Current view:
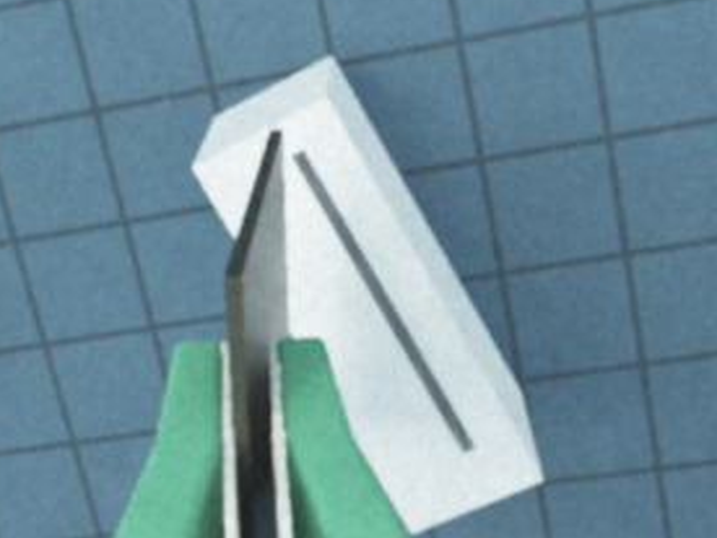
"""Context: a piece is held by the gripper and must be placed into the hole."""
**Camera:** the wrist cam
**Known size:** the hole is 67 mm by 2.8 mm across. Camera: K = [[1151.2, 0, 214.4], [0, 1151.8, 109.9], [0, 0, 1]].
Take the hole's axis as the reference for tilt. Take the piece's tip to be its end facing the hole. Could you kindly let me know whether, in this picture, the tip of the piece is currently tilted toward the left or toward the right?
The tip is tilted toward the right.

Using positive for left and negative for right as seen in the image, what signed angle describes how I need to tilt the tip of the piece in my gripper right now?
2°

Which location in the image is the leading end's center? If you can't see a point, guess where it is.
[282, 312]

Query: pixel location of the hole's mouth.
[385, 305]

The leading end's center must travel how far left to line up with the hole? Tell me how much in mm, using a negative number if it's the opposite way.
-18

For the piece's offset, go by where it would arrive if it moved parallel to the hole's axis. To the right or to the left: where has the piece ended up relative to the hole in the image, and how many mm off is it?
To the left, 18 mm

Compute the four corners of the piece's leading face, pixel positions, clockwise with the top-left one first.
[270, 131], [283, 131], [294, 473], [281, 472]

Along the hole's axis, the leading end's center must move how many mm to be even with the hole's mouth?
19 mm

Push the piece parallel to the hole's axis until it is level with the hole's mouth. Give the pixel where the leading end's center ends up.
[289, 266]

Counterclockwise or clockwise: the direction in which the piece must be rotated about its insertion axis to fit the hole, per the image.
counterclockwise

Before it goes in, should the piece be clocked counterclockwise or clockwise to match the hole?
counterclockwise

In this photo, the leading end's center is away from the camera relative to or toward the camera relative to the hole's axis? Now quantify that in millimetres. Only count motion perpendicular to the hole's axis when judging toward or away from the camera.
Toward, 7 mm

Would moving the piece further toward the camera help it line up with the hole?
No

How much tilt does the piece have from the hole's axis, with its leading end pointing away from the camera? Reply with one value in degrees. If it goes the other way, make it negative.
-5

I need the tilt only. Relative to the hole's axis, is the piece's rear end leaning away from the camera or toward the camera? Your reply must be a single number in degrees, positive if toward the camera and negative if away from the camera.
-5

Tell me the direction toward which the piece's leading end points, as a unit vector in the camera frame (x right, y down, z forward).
[0.16, -0.35, 0.92]

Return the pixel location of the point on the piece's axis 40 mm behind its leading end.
[252, 462]
